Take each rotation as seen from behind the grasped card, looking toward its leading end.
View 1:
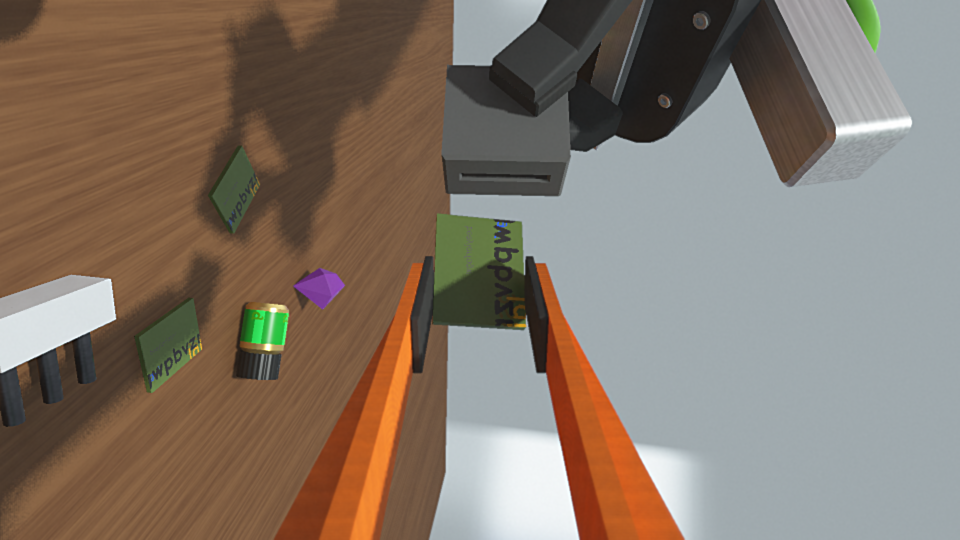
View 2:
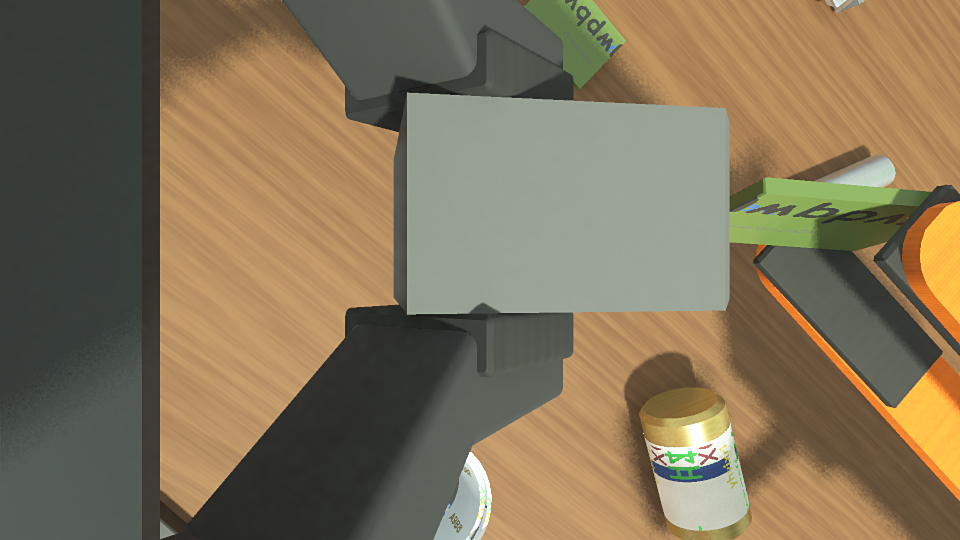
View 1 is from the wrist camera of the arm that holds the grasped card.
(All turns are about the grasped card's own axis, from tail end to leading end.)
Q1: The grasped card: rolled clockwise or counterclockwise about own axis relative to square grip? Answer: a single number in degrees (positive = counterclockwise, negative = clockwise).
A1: -10

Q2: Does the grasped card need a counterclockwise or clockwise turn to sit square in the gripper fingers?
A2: counterclockwise
